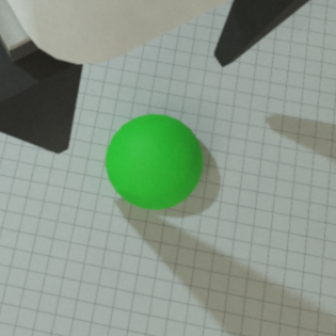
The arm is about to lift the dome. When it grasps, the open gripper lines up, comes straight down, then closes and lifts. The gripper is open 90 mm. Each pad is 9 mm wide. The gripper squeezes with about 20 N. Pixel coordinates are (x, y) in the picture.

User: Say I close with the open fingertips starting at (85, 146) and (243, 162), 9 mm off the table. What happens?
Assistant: It's held firmly, and lifts cleanly.
